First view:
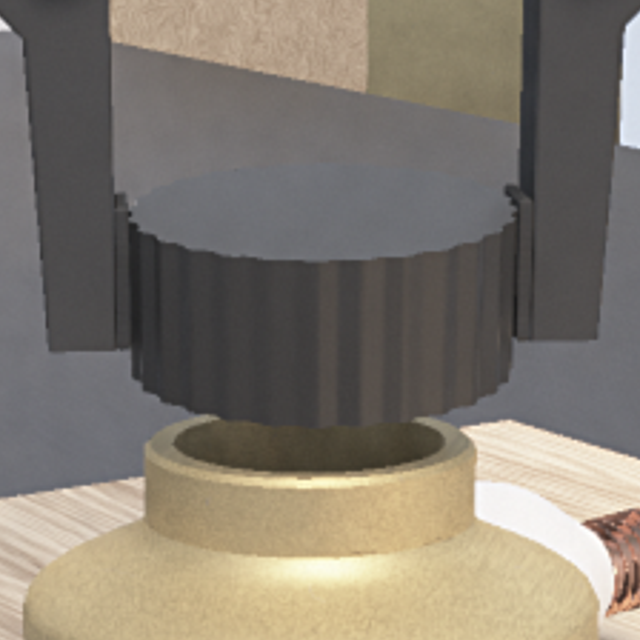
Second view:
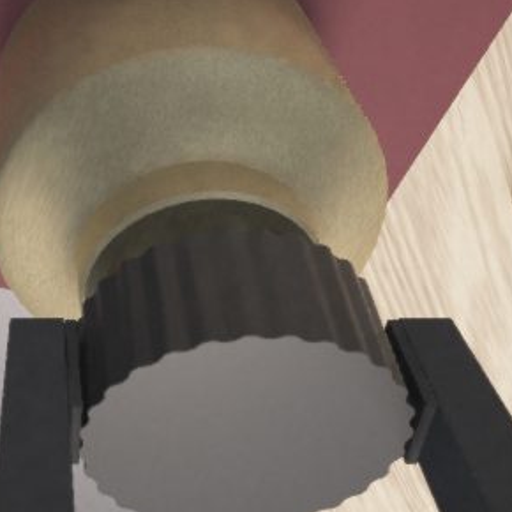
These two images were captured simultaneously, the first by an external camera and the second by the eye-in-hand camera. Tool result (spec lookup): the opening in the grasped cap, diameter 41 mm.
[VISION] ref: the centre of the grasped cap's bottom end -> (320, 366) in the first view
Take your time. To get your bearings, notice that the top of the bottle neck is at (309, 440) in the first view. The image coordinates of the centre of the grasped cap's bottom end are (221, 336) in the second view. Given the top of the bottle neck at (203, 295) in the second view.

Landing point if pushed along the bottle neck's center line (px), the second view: (211, 296)

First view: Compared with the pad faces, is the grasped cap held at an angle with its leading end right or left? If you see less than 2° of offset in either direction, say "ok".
ok
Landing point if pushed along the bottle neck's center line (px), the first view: (320, 440)
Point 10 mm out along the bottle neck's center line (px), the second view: (214, 339)

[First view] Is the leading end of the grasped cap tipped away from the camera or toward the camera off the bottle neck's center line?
Away

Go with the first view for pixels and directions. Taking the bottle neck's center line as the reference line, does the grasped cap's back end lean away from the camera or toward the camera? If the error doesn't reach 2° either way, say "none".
Toward
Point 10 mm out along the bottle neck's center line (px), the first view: (309, 359)
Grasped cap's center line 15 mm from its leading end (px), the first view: (321, 244)
